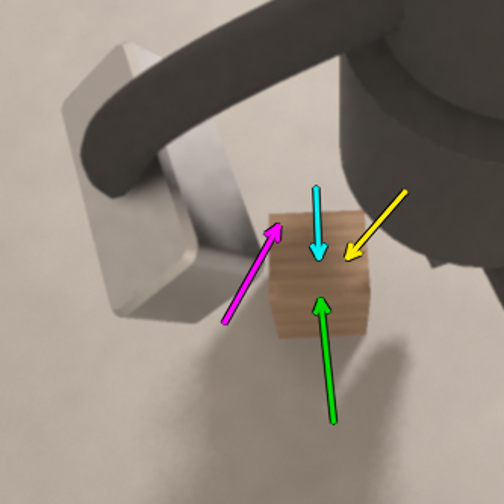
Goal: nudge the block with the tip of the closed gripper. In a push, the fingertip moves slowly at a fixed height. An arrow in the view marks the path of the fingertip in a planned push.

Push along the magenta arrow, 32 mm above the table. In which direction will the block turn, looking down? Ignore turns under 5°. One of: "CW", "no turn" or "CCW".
CW

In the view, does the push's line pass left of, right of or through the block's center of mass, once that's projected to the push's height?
Left of it

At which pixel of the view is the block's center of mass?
[319, 277]

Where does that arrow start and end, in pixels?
From [224, 322] to [278, 226]
